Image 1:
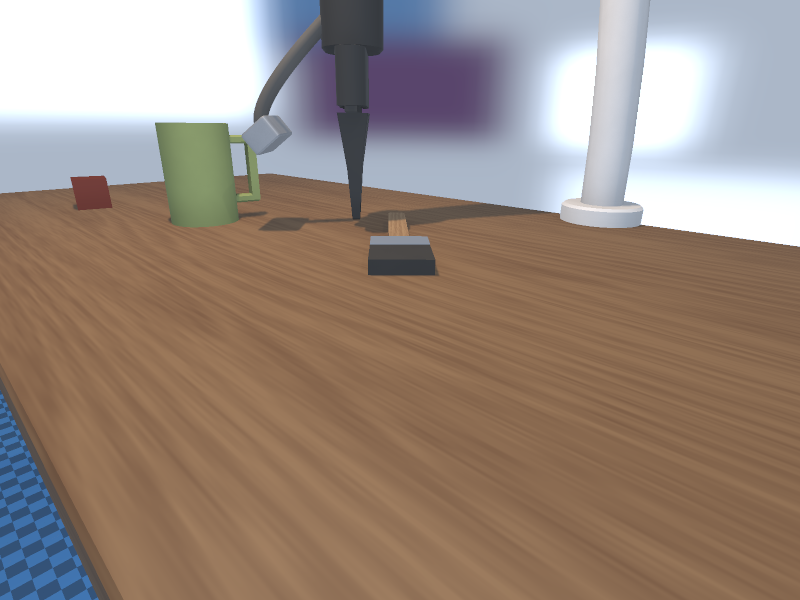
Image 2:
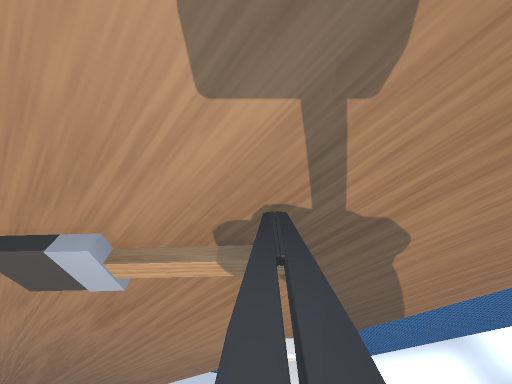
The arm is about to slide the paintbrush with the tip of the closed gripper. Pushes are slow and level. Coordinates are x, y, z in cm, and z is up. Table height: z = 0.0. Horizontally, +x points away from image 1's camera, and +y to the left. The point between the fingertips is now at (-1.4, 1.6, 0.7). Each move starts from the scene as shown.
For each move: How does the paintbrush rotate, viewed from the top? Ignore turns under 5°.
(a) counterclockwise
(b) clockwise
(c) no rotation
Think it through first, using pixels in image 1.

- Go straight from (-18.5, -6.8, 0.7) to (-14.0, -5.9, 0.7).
Center of mass: (398, 242)
Path: (447, 264) to (432, 248)
Looking along the push, its line passes 2.3 cm right of the center of mass.
The fingertip meets that side 81° from head-on, so it slides along it, and the force ends up near the center of mass.
Answer: c

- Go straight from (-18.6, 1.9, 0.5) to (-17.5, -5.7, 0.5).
Center of mass: (398, 242)
Path: (331, 265) to (432, 262)
Looking along the push, its line passes 6.0 cm right of the center of mass.
Pushing on the right turns it counterclockwise.
Answer: a
